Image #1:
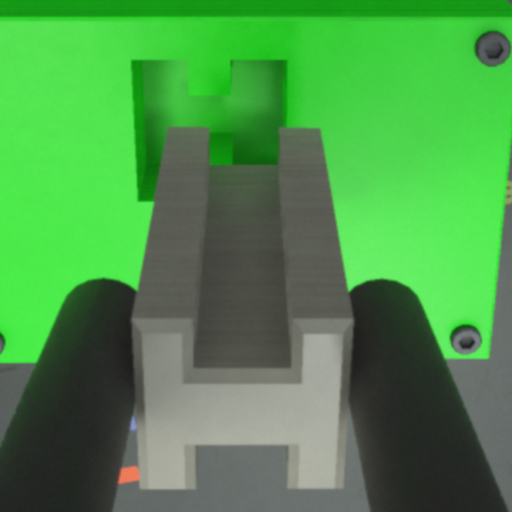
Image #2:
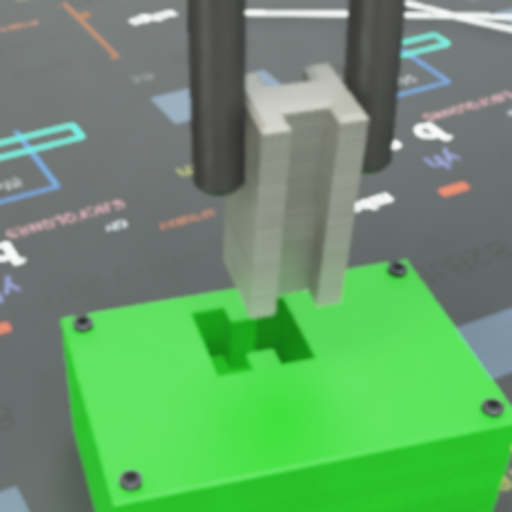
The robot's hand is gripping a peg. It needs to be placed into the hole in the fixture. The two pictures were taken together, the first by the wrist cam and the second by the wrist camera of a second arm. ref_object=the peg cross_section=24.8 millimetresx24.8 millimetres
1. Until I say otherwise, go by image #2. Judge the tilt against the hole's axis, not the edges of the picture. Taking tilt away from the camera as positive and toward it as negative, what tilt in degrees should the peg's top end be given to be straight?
+2°

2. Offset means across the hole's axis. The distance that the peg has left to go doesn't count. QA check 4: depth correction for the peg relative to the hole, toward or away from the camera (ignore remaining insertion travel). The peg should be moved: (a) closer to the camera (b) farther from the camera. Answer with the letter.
b

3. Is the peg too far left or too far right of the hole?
right

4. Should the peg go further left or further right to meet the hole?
left
